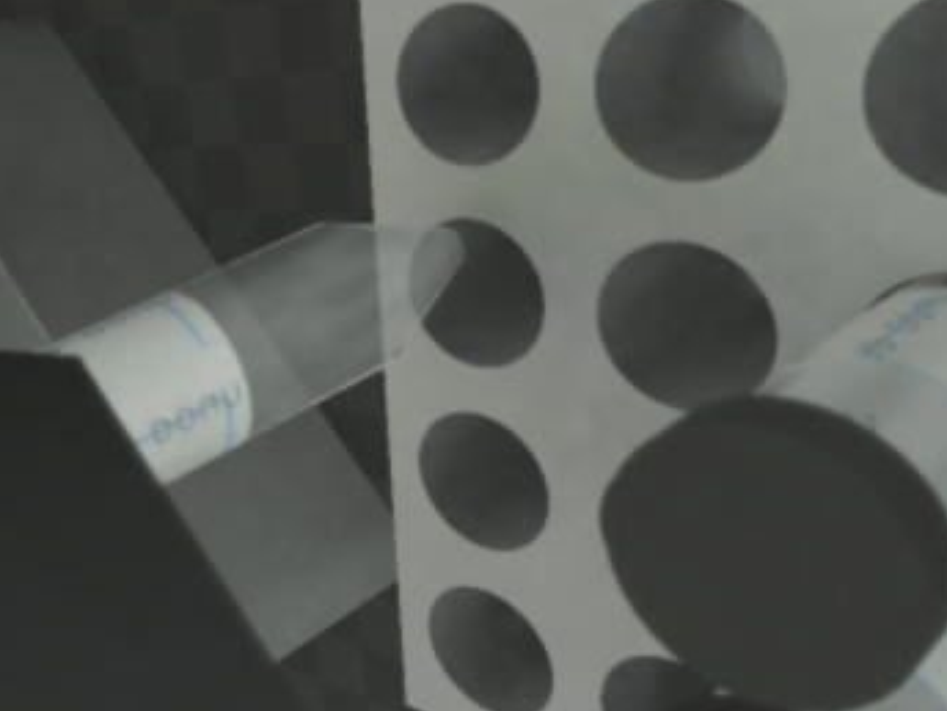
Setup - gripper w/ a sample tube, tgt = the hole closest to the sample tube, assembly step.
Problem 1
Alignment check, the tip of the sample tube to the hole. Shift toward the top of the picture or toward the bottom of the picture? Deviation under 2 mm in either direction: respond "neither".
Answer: Down
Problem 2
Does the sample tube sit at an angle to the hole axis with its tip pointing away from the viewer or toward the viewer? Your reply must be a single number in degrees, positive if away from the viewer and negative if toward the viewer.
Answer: -12
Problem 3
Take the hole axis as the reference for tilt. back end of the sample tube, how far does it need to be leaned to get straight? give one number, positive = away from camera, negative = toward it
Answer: -12°
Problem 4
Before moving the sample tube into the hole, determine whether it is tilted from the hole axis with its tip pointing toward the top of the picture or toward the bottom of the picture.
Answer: Up
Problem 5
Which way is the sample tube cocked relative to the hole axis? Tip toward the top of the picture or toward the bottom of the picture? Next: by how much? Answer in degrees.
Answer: Up, 2 deg
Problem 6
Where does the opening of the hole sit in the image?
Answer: (473, 294)
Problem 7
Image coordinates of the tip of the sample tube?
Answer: (450, 245)
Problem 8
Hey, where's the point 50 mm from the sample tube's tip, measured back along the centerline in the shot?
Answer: (140, 398)
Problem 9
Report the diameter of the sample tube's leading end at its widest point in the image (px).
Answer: 38 px
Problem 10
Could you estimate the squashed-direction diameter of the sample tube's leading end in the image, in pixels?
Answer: 25 px
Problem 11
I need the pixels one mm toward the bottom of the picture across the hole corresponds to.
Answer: 7.5
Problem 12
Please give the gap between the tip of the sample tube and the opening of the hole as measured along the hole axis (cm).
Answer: 0.25 cm
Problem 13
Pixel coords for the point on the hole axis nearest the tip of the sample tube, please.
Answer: (462, 299)
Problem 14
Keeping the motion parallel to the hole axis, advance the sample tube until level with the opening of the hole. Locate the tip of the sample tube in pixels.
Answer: (461, 240)
